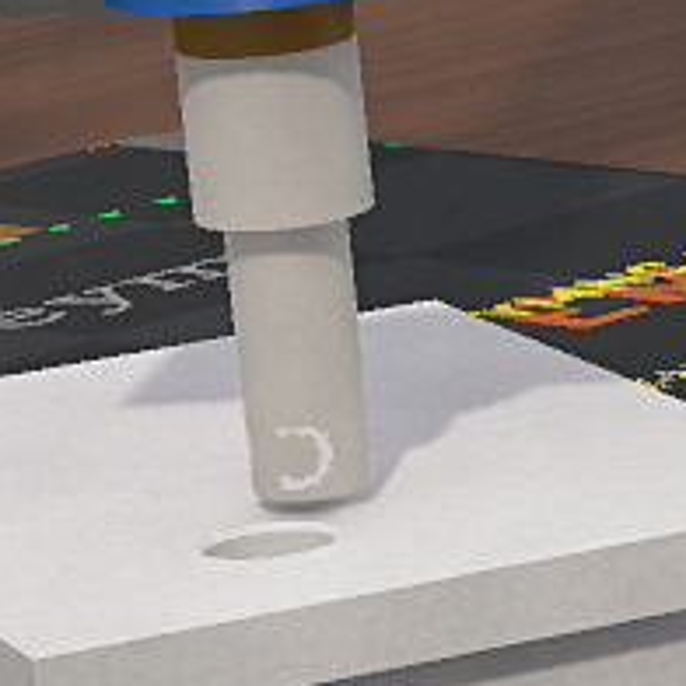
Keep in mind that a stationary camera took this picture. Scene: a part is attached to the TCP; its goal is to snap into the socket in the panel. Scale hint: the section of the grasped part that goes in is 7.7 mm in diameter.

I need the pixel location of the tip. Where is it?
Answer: (313, 487)
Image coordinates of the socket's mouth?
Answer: (268, 540)
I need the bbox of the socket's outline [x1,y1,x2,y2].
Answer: [202, 523, 335, 557]
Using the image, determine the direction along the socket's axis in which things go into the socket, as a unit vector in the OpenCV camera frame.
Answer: [0.10, 0.96, 0.28]
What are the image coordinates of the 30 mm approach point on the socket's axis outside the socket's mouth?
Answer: (214, 53)
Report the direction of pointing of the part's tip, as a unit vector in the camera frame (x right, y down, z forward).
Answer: [0.09, 0.95, 0.29]
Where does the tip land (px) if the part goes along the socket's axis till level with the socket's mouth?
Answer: (315, 503)
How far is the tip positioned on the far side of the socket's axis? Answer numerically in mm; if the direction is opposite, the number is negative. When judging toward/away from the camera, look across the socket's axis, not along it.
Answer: 8.3
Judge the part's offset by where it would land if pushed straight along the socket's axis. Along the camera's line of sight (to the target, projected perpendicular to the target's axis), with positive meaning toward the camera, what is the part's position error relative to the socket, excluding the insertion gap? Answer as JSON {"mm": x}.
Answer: {"mm": -8.3}
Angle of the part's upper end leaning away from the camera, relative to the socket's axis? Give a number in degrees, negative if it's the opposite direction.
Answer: -0.5
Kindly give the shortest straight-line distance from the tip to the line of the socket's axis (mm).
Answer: 8.9 mm
